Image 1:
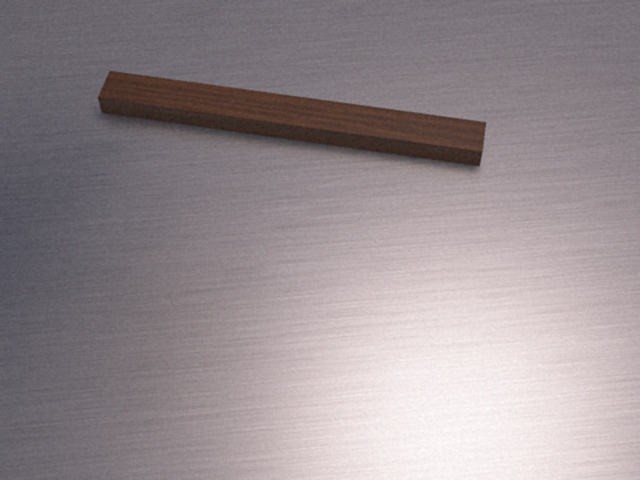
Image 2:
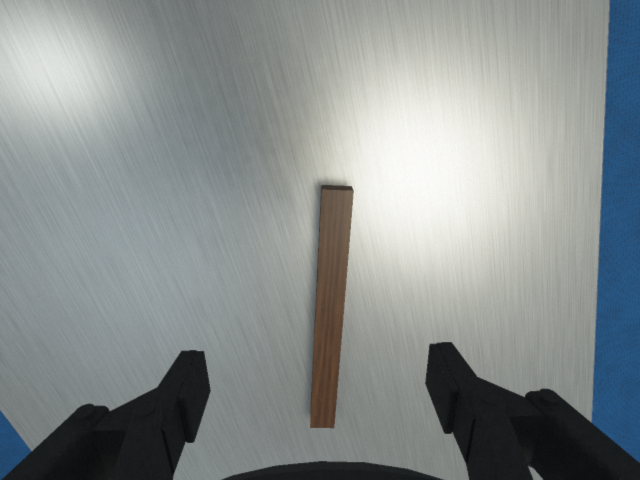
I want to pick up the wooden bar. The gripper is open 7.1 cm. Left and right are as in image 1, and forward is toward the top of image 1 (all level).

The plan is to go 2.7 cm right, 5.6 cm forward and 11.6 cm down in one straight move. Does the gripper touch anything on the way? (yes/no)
no
